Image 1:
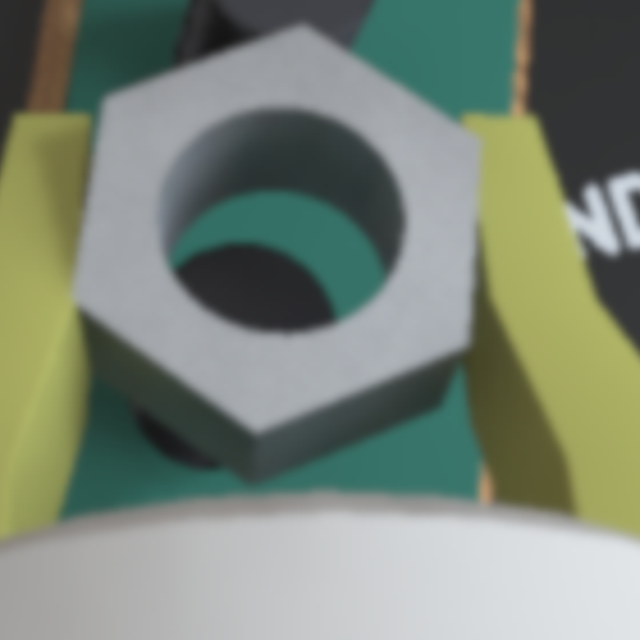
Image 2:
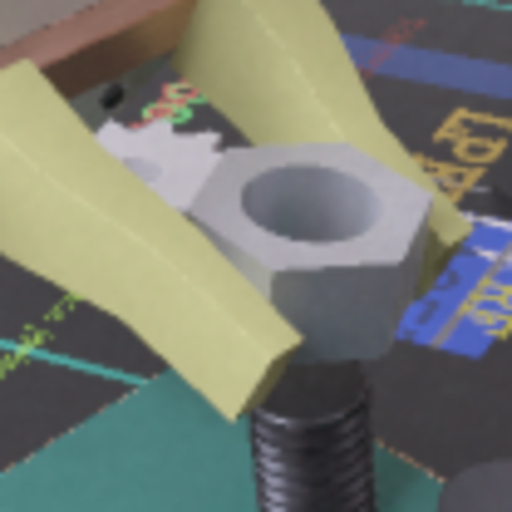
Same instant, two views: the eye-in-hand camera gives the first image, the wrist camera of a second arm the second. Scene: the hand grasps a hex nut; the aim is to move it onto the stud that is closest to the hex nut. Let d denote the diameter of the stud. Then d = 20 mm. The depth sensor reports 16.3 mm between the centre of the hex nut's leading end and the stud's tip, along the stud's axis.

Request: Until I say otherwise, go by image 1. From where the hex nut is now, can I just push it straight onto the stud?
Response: Not yet. Swing the hex nut's tail end 7° right and 7° down in the image, pivoting on its leading end. Then guide it straight on.
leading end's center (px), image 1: (274,293)
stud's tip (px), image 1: (246,332)
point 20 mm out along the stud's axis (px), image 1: (280,281)
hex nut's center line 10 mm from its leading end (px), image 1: (278,250)
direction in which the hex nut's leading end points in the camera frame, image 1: [0.01, 0.36, 0.93]
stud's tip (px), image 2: (306,383)
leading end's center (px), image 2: (298,299)
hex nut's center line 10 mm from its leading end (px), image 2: (305,243)
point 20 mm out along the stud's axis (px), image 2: (297,279)
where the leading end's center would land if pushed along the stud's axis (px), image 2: (305,383)
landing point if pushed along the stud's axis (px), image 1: (247,333)
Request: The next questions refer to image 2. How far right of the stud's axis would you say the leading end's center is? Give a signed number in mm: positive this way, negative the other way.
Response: 0
